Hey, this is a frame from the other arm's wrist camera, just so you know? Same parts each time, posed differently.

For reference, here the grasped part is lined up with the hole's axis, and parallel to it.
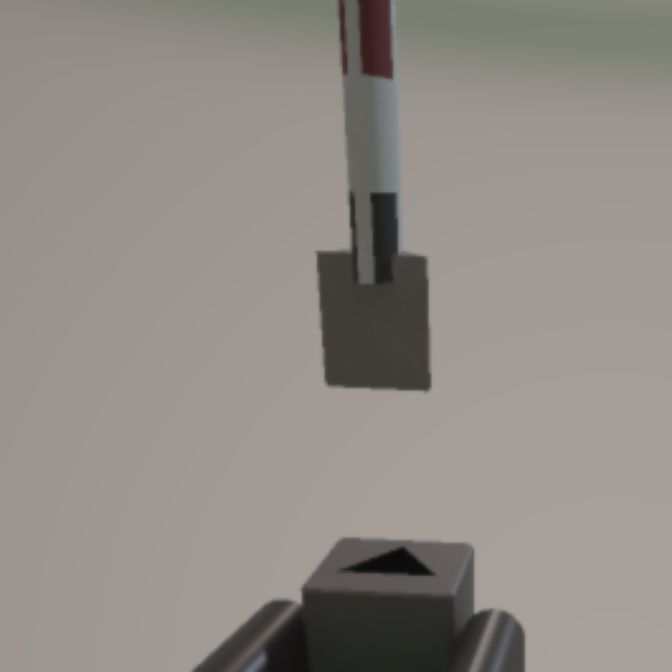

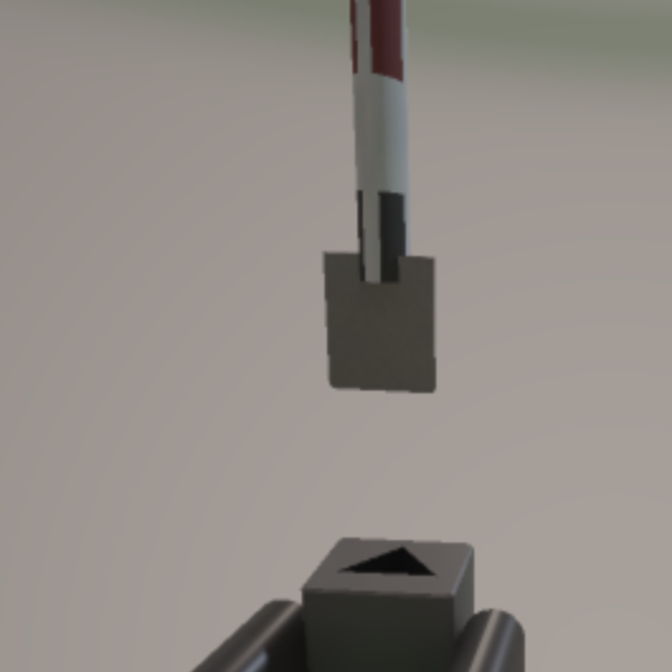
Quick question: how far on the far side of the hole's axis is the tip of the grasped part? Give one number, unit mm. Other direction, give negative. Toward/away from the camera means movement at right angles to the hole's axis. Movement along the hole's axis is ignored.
-2
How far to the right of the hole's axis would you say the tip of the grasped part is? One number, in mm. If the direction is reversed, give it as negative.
1
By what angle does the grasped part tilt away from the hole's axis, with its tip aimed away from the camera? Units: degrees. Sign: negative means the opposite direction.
-4

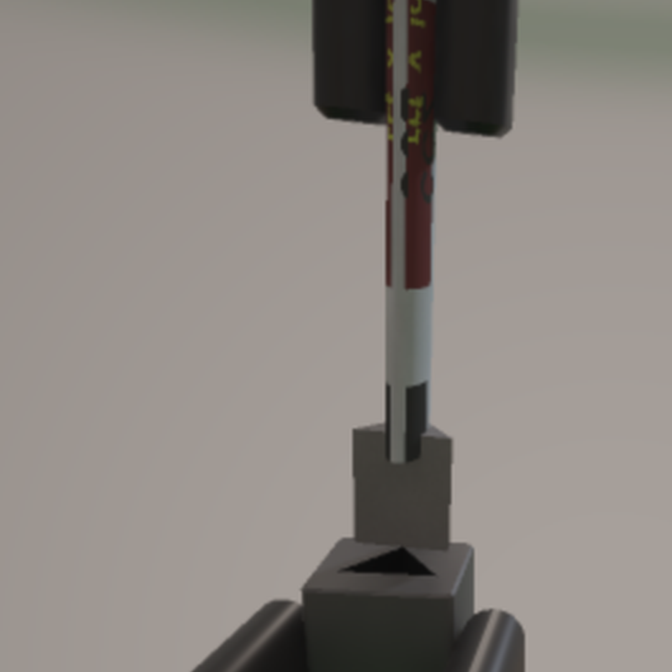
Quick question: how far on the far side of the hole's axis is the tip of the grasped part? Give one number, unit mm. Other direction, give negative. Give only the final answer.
5
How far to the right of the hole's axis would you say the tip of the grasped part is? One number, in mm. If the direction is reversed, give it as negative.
2

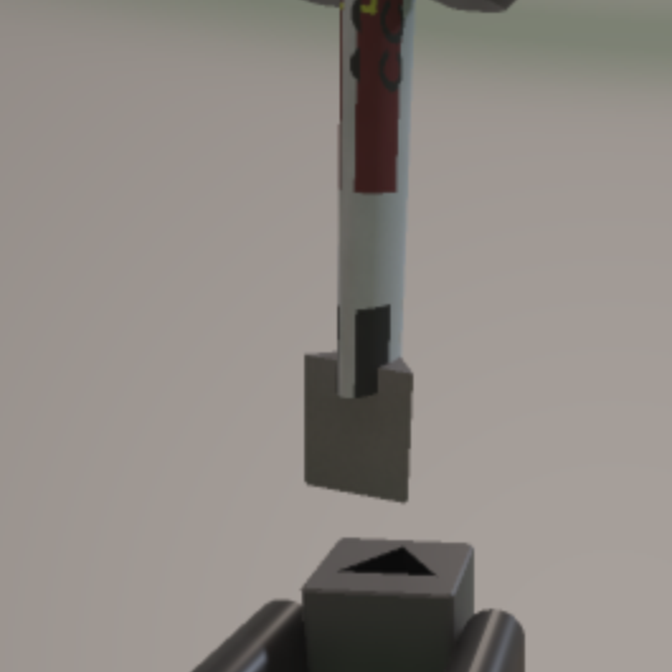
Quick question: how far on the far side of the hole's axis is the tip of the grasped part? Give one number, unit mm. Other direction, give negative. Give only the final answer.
-9
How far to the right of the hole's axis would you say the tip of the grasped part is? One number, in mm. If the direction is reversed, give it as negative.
-3
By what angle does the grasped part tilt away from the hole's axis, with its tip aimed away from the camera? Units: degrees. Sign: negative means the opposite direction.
4

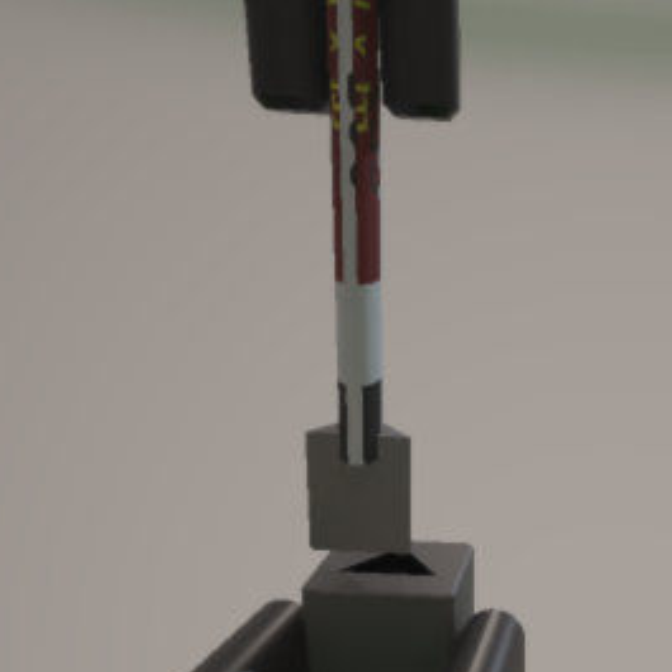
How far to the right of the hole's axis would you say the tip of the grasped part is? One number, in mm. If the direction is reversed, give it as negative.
-4
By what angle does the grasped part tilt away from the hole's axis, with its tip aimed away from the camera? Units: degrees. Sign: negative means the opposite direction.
1

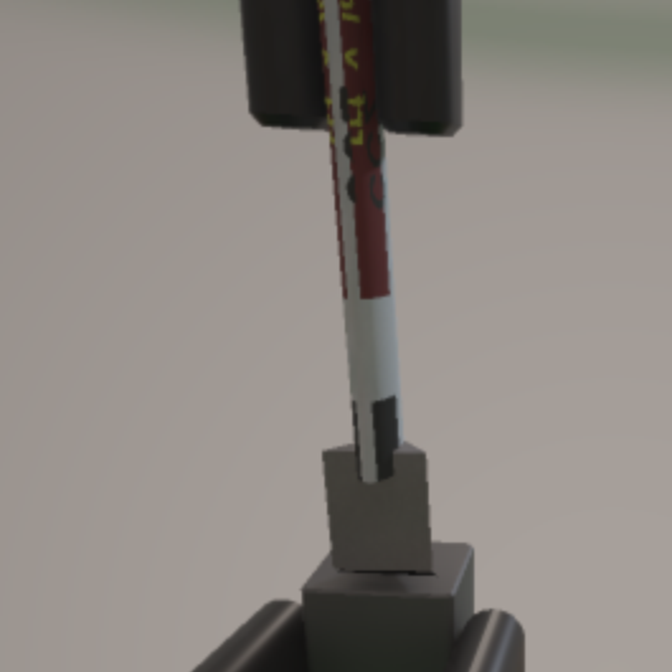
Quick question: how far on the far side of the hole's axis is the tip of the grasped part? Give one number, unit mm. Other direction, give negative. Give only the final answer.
-3
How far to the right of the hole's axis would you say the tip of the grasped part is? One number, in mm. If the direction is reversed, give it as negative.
0
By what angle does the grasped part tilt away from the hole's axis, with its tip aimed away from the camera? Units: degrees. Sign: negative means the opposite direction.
-1

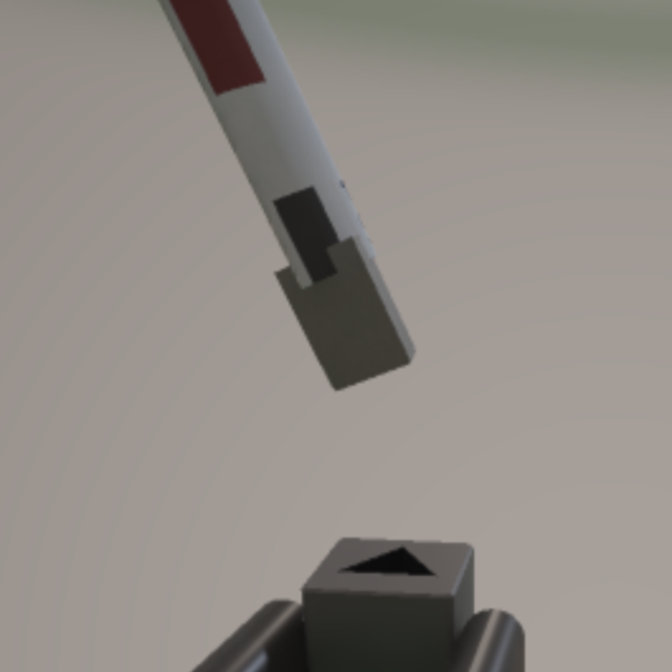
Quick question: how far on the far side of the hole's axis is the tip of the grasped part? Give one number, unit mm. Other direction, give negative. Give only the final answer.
2
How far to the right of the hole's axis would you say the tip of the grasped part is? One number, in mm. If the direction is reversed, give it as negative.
1

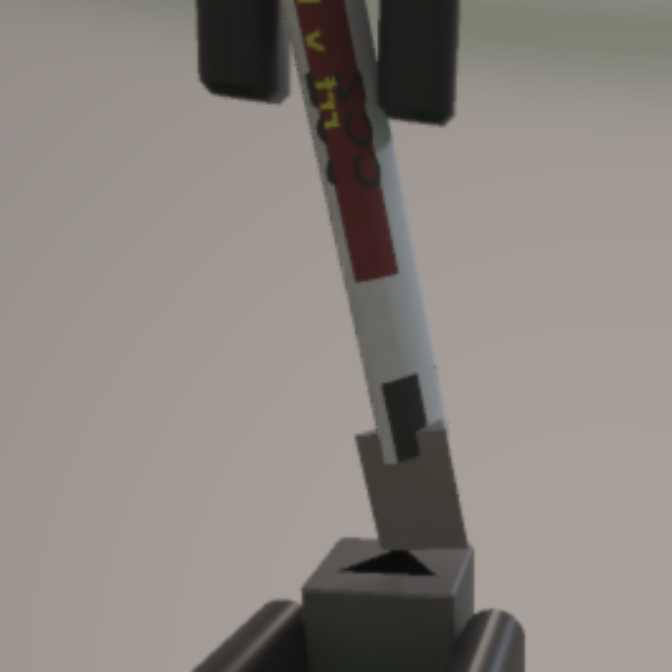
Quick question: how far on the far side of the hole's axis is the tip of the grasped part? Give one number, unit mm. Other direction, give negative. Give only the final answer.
-1
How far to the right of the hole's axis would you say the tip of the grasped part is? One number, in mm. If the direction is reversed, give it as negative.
6
